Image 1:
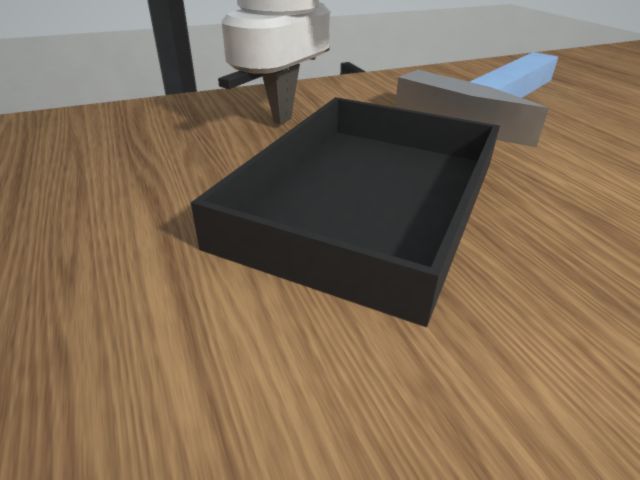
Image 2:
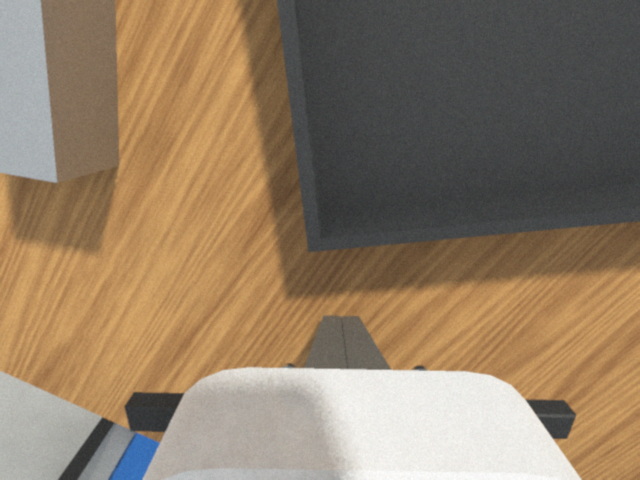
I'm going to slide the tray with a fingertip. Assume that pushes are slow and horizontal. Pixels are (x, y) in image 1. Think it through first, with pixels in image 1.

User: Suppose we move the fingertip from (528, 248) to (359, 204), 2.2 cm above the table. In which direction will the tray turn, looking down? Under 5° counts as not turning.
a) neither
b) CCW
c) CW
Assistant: Center of mass: (367, 188)
Looking along the push, its line passes 4.0 cm left of the center of mass.
Pushing on the left turns it clockwise.
Answer: c
